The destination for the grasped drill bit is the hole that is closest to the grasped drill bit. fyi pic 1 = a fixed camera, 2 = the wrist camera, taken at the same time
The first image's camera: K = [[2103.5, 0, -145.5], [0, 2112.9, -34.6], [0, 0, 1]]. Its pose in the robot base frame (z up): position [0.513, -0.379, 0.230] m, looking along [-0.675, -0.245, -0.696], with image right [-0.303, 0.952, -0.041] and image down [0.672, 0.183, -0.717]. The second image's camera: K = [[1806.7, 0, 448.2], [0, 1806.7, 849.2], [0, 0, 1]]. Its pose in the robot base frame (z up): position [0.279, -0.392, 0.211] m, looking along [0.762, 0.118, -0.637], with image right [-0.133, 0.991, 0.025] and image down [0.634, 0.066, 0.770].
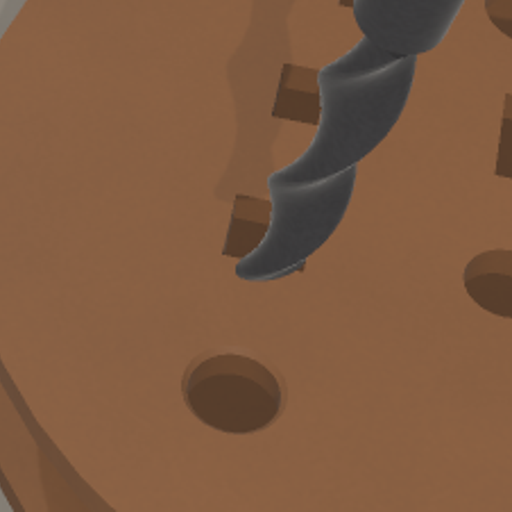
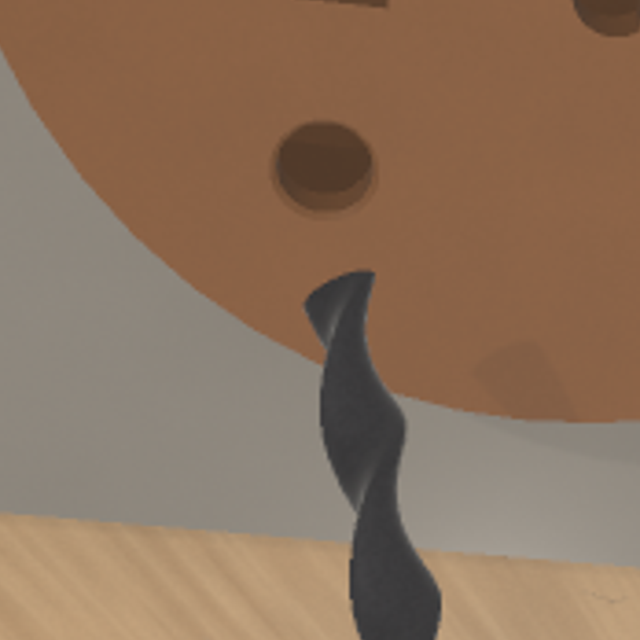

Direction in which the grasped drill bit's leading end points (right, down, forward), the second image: [-0.16, -0.87, 0.47]
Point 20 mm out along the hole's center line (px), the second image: [320, 282]
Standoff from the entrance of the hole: 21.9 mm
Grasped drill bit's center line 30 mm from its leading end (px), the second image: [385, 539]
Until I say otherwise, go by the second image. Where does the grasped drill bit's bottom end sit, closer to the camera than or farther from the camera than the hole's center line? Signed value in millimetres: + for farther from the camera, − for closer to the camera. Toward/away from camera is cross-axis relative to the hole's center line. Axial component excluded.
-0.3
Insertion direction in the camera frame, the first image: [0.04, 0.72, 0.70]
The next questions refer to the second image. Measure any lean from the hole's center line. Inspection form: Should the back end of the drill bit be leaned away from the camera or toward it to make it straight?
The back end should be leaned 11° toward the camera.
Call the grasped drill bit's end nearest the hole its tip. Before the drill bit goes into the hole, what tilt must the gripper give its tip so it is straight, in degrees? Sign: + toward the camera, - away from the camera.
-11°
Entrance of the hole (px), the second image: [324, 171]
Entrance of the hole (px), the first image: [234, 389]
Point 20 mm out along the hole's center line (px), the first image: [251, 274]
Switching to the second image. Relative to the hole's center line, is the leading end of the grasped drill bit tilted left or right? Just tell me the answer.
Left
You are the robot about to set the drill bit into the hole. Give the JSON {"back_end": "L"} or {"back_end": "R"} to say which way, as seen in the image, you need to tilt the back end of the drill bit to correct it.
{"back_end": "L"}
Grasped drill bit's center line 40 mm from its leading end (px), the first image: [377, 57]
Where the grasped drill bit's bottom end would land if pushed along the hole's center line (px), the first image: [251, 389]
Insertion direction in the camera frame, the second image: [-0.03, -0.77, 0.64]
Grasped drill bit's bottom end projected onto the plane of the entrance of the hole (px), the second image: [342, 169]
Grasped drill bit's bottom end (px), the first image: [270, 263]
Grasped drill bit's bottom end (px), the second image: [339, 291]
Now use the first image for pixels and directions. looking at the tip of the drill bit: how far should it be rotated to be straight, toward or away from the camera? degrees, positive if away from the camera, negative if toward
-11°
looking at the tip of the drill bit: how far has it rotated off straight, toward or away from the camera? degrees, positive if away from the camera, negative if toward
+11°
